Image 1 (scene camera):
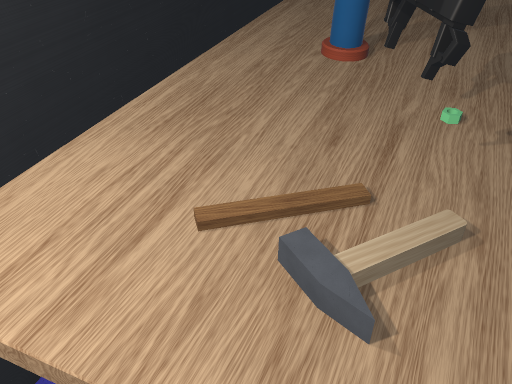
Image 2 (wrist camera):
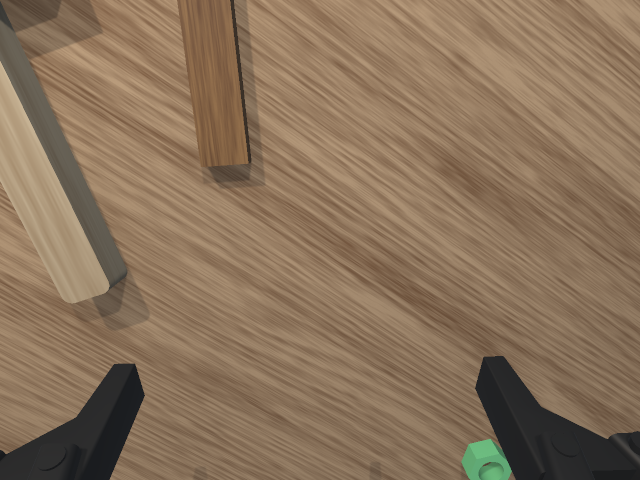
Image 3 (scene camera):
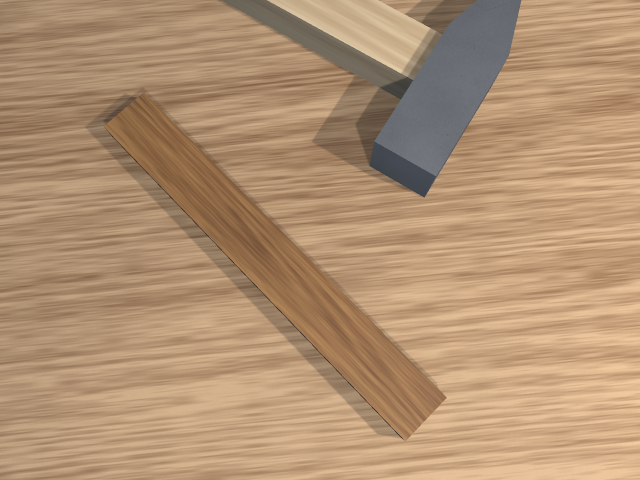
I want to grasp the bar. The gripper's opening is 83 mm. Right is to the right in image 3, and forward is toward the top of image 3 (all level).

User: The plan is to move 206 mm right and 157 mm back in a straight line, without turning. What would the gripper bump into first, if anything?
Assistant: Nothing
